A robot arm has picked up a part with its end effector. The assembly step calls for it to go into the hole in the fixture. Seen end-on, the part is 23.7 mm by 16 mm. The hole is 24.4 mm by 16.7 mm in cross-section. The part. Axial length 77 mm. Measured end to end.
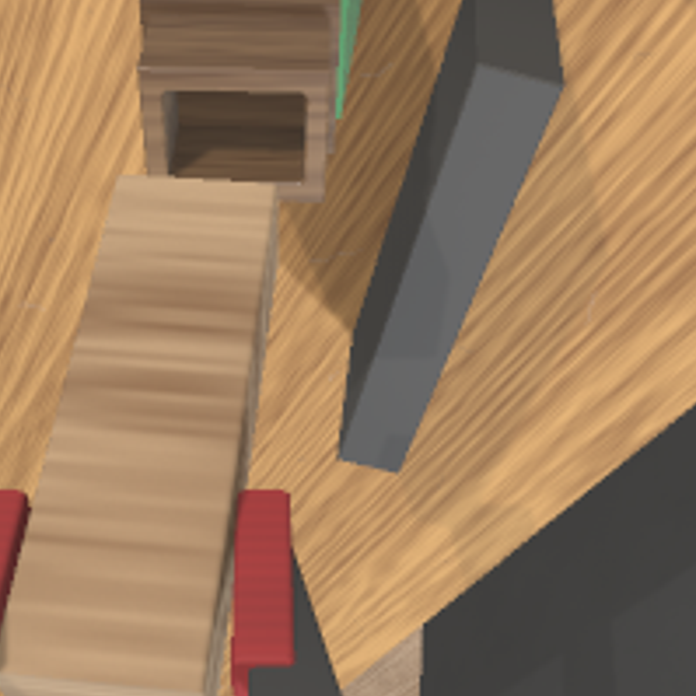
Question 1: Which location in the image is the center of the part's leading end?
[200, 219]
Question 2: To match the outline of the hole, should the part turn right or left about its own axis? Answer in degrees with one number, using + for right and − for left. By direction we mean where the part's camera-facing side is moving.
0.2
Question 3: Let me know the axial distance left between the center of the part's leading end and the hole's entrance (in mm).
31 mm
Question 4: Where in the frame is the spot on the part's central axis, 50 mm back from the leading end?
[145, 504]
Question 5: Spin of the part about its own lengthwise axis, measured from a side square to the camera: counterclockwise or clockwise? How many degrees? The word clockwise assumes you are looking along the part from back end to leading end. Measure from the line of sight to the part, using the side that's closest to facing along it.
Counterclockwise, 12.2°
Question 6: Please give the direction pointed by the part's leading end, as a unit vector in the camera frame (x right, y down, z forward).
[0.11, -0.86, 0.50]
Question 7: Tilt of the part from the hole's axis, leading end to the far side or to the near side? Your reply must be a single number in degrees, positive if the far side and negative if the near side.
-13.2
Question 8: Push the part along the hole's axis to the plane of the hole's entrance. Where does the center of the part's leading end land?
[214, 122]
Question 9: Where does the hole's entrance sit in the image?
[235, 139]
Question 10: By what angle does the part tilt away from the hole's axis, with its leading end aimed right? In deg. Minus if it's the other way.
2.4
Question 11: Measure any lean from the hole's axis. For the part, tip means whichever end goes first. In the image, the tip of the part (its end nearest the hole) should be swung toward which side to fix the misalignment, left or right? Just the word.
left
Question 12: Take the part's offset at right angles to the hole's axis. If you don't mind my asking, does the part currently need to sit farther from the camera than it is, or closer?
farther
